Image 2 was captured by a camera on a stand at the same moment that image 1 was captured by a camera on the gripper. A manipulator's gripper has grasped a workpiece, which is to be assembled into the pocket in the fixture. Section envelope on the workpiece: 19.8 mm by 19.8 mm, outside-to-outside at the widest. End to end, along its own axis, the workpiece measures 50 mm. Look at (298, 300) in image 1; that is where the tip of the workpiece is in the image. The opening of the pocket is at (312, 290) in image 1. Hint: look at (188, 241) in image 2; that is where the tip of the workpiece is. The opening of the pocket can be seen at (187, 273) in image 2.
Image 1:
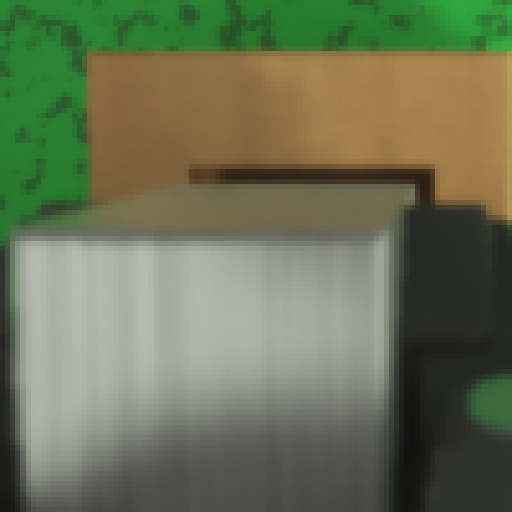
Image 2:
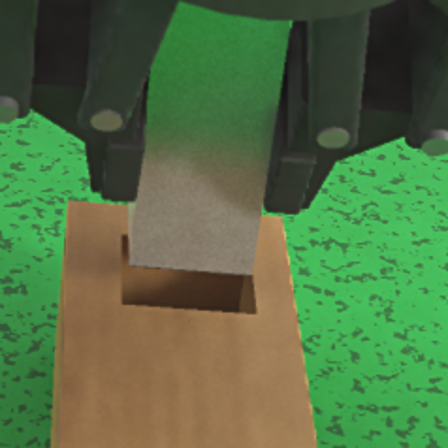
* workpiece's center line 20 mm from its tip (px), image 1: (268, 336)
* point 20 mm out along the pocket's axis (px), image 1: (285, 322)
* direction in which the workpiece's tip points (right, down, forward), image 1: [0.00, -0.03, 1.00]
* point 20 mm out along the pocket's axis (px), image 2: (200, 168)
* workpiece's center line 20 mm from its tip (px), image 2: (201, 134)
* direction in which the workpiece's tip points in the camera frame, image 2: [-0.07, 0.85, 0.52]
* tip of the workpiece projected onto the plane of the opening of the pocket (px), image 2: (183, 273)
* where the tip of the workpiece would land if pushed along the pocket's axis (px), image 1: (306, 291)
